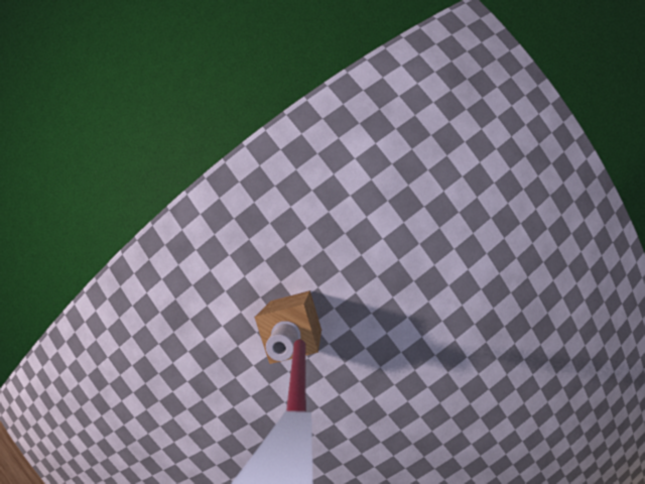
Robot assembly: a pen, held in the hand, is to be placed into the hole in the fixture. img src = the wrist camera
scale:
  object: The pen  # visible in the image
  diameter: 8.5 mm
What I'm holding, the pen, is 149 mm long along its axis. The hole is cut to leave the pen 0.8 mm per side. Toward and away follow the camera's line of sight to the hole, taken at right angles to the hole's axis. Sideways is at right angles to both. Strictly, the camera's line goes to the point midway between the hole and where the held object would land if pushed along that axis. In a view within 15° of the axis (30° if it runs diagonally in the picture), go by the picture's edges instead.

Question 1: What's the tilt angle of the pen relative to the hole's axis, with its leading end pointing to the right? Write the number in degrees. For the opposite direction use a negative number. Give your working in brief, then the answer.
Leading end at (300, 338)
50 mm back along its center line: (298, 360)
If it were straight, that would be at (291, 362)
The difference has a component of 5.7 px to the right
At about 1.63 px/mm, that's 5.7 / 1.63 = 3.5 mm
Its rear end leans asin(3.5 / 50) = 4° that way, so its leading end points to the left
So: -4
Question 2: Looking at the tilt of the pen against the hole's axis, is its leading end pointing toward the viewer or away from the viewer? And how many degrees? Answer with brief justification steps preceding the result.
Leading end at (300, 338)
50 mm back along its center line: (298, 360)
If it were straight, that would be at (291, 362)
The difference has a component of 4.3 px toward the viewer
At about 1.48 px/mm, that's 4.3 / 1.48 = 2.9 mm
Its rear end leans asin(2.9 / 50) = 3° that way, so its leading end points away from the viewer
So: away, 3°
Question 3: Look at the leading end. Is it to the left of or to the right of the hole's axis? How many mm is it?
right, 11.5 mm
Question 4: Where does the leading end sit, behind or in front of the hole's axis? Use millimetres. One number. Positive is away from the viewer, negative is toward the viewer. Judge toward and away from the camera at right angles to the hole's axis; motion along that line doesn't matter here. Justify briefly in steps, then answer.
Leading end at (300, 338), hole at (279, 348)
Gap along the axis ≈ 1.9 mm
Pushed straight in, it lands at (300, 337)
Its miss has a component of 17.8 px toward the viewer
Scale that way ≈ 1.22 px/mm
Offset = 17.8 / 1.22 = 14.6 mm
So: -14.6
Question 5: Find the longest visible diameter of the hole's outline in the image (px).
13 px
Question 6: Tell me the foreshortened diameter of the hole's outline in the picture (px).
12 px
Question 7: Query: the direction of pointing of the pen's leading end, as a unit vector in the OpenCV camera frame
[-0.05, 0.01, 1.00]
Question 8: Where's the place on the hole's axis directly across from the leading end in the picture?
(279, 349)
